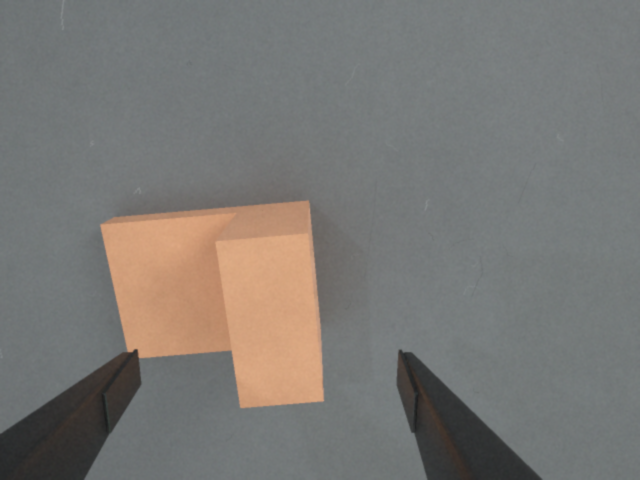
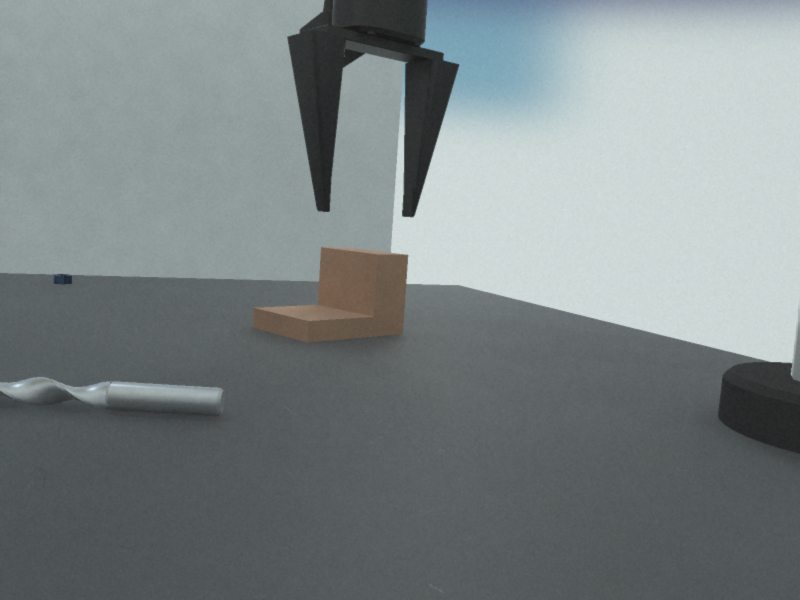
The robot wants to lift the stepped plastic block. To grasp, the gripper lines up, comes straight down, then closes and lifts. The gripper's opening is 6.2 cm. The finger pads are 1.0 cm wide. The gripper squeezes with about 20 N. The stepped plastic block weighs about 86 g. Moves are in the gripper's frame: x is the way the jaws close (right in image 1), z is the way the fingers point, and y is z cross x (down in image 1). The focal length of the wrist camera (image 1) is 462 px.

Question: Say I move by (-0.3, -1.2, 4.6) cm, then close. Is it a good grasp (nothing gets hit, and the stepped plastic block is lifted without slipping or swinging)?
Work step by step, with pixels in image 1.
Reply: Open fingertips: (176, 258) and (364, 259)
Their height above the table: 2.5 cm
Way in: clear.
The fingers overlap it by 2.4 cm from their tips.
Width at the pads: 2.5 cm
Once gripped, the pads press on it about 5° from head-on.
Weight: about 86 g
Center of mass: (246, 290), 1.7 cm horizontally from the middle of where it's gripped
The pads can hold that.
Answer: Yes.
